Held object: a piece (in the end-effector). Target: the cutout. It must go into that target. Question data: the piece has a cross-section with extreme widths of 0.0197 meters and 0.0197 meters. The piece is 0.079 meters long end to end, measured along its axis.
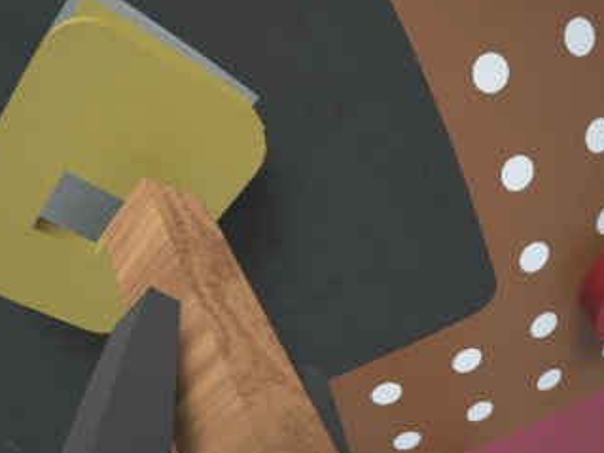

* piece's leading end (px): [153, 215]
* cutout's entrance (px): [80, 216]
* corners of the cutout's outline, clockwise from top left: [65, 170], [132, 204], [95, 256], [32, 227]
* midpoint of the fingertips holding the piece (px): [226, 346]
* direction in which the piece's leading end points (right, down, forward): [-0.38, -0.70, 0.61]
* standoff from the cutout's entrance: 14.7 mm
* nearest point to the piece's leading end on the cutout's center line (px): [77, 246]
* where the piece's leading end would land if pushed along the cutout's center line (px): [151, 187]

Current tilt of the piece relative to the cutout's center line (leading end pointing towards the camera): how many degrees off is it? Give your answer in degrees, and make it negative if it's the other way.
+9

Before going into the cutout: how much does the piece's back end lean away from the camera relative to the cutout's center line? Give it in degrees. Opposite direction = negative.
+9

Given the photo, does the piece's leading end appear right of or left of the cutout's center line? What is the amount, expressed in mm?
20.1 mm right

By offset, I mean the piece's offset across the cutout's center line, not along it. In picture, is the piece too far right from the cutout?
Yes

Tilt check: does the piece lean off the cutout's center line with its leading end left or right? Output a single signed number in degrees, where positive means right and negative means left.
-13

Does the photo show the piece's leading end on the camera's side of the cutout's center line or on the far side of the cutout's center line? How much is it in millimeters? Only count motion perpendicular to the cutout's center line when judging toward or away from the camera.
10.0 mm to the camera's side

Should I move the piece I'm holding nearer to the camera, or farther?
I should move it farther.
